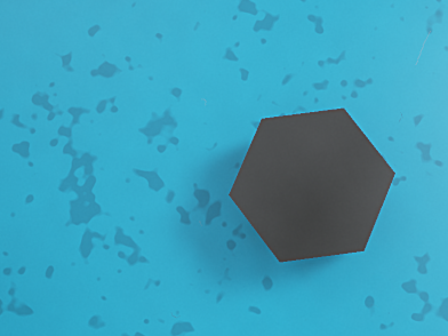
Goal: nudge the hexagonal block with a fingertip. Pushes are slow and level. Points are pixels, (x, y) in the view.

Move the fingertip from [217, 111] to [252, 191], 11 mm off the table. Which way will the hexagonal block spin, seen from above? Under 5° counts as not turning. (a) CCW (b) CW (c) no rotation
a
